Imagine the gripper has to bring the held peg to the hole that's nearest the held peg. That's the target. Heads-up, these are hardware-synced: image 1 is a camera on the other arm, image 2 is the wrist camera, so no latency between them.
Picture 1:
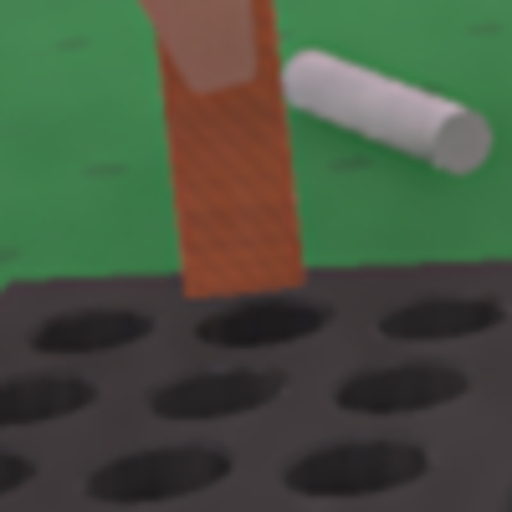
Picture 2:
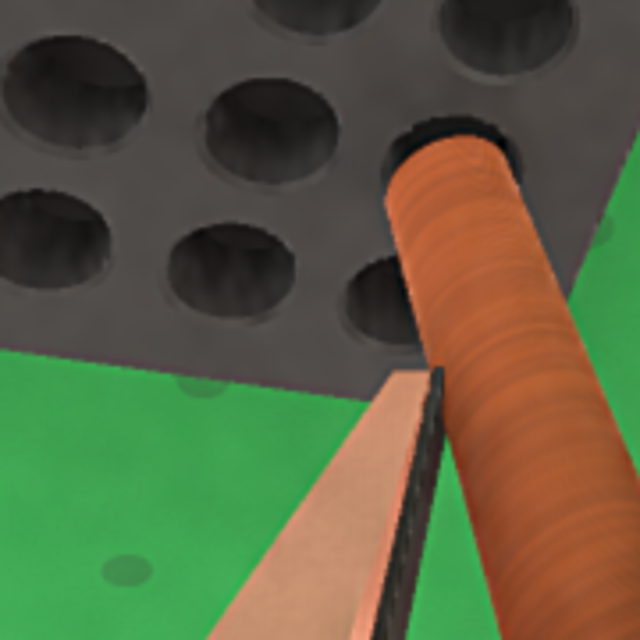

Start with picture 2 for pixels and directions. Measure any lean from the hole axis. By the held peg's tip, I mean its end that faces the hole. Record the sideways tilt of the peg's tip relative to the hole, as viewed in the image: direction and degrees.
Left, 17°
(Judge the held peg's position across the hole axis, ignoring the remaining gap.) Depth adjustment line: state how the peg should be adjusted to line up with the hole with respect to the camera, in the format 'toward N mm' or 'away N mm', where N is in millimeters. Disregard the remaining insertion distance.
away 1 mm
